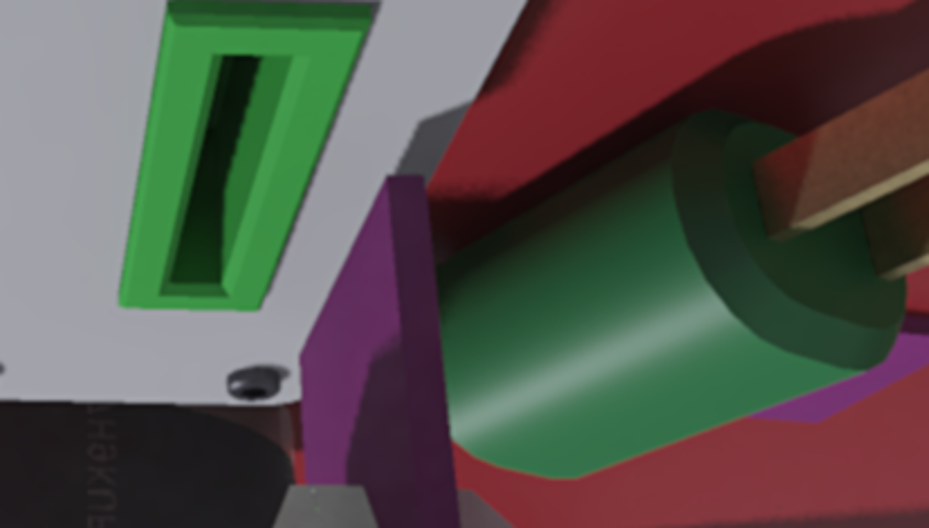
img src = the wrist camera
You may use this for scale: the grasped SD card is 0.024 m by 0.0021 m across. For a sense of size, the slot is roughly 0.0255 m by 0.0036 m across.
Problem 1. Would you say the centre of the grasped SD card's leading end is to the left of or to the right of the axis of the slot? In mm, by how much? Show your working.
Leading end at [353, 273], slot at [223, 194]
Gap along the axis ≈ 1.1 mm
Pushed straight in, it lands at [351, 257]
Its miss has a component of 124.5 px to the right
Scale that way ≈ 16.9 px/mm
Offset = 124.5 / 16.9 = 7.4 mm
Answer: right, 7.4 mm
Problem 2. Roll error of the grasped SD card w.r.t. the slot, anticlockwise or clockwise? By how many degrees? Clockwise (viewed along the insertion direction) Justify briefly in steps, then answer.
Across its leading end, its midline runs from [336, 273] to [370, 274]
Matched to the slot, that would run from [336, 273] to [370, 274]
So it's rolled about 0°
Answer: 0°
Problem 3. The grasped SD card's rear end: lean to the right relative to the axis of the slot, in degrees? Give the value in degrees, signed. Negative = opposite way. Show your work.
Leading end at [353, 273]
10 mm back along its center line: [365, 423]
If it were straight, that would be at [365, 423]
The difference has a component of 0.4 px to the left
At about 17.21 px/mm, that's 0.4 / 17.21 = 0.0 mm
Its rear end leans asin(0.0 / 10) = 0° that way
Answer: 0
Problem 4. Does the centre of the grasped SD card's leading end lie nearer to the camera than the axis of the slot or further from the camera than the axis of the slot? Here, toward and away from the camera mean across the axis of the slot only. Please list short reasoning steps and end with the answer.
Leading end at [353, 273], slot at [223, 194]
Gap along the axis ≈ 1.1 mm
Pushed straight in, it lands at [351, 257]
Its miss has a component of 73.1 px further from the camera
Scale that way ≈ 8.06 px/mm
Offset = 73.1 / 8.06 = 9.1 mm
Answer: further
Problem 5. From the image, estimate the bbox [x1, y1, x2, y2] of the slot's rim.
[168, 61, 295, 293]
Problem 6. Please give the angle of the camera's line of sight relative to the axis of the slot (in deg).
60°
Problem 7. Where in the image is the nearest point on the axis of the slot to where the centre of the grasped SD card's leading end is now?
[223, 211]
